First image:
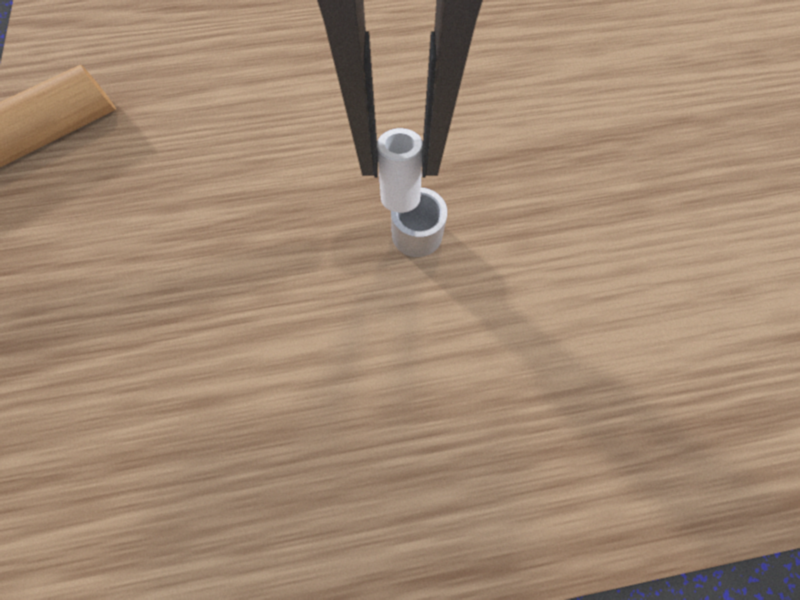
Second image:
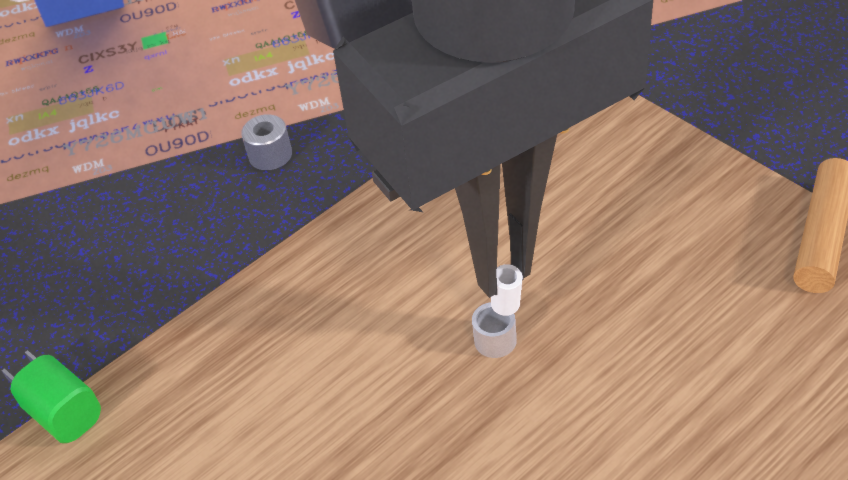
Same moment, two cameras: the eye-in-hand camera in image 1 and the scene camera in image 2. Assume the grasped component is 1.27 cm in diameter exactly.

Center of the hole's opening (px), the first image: [419, 211]
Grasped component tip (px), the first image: [400, 197]
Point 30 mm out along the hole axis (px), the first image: [424, 151]
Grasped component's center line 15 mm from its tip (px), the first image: [400, 161]
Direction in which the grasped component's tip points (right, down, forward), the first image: [0.01, 0.46, 0.89]
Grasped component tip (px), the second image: [505, 303]
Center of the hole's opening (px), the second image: [493, 319]
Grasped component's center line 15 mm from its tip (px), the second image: [506, 284]
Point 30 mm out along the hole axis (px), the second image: [489, 275]
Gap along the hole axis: 0.0073 m
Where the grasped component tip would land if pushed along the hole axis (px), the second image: [506, 313]
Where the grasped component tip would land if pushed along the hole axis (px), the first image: [400, 209]

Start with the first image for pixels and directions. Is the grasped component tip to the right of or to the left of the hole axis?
Left

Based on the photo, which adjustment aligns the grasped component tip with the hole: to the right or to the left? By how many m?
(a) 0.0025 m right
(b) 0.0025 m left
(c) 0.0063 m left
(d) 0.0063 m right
d

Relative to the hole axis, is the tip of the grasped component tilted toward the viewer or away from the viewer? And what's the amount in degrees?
8° toward

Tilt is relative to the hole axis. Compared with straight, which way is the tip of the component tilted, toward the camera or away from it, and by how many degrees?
Toward the camera, 8°

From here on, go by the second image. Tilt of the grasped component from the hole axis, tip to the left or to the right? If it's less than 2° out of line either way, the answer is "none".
Left

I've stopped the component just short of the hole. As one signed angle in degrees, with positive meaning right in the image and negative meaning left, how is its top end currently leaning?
5°

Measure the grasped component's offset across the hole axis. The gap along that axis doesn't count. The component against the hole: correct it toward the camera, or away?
toward the camera

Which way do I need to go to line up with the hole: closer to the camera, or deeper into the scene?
Closer to the camera.
